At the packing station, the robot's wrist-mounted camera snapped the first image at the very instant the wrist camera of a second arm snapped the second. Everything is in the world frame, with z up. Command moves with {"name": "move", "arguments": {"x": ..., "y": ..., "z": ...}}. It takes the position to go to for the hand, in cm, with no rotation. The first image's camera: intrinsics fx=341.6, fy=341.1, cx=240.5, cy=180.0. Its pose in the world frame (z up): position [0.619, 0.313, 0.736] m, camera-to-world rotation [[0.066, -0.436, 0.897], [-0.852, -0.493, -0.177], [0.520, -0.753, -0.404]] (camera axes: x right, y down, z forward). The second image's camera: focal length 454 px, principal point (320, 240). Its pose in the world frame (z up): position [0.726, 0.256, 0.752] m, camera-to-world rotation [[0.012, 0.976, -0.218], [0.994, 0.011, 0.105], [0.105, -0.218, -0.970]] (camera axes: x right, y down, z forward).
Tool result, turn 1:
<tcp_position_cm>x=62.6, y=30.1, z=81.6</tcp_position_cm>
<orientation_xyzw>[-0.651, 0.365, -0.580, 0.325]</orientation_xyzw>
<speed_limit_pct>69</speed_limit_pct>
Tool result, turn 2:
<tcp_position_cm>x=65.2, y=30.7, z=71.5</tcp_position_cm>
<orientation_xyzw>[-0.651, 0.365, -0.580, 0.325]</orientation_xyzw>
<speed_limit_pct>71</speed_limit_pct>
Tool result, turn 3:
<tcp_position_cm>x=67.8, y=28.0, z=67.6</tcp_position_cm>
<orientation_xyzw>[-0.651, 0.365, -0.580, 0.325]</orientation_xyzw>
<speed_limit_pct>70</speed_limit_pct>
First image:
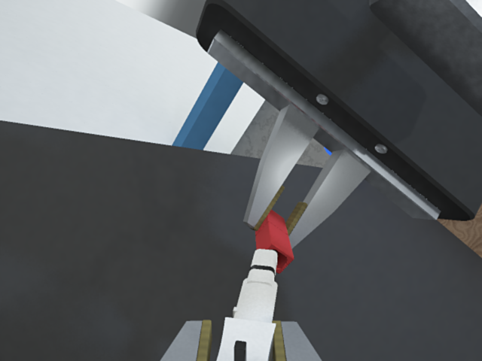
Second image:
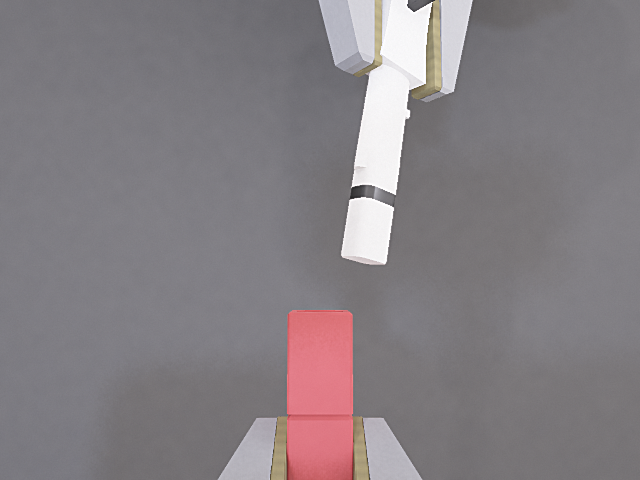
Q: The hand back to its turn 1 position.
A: {"name": "move", "arguments": {"x": 62.6, "y": 30.1, "z": 81.6}}
